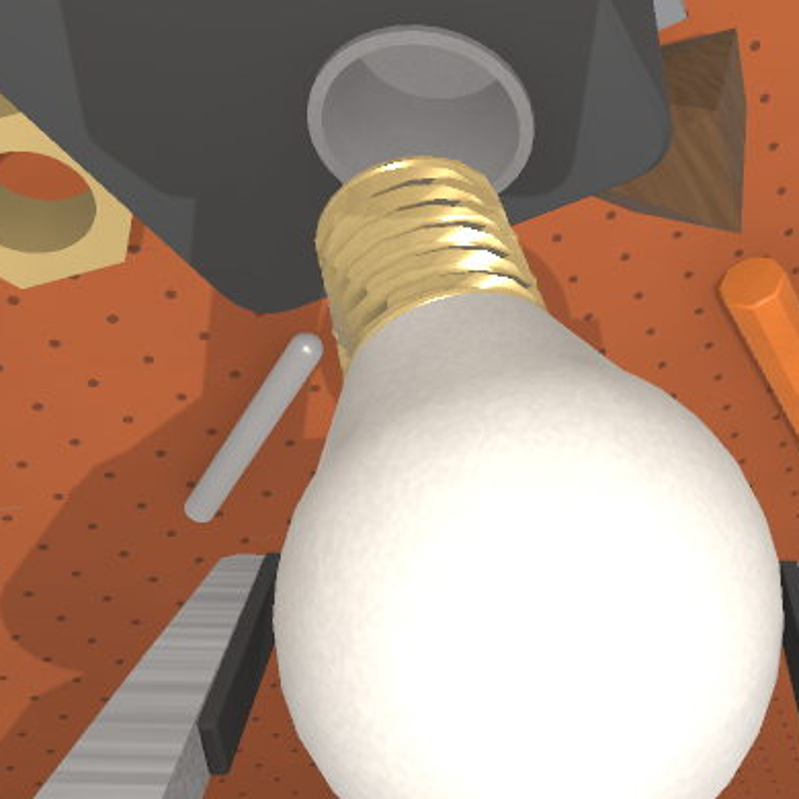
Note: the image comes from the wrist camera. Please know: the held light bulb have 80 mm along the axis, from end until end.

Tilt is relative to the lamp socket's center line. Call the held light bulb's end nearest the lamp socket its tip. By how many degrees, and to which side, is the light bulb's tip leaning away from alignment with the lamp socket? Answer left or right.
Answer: 17 degrees, left

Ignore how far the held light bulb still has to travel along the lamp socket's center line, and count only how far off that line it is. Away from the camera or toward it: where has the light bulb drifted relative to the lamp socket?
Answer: Away from it
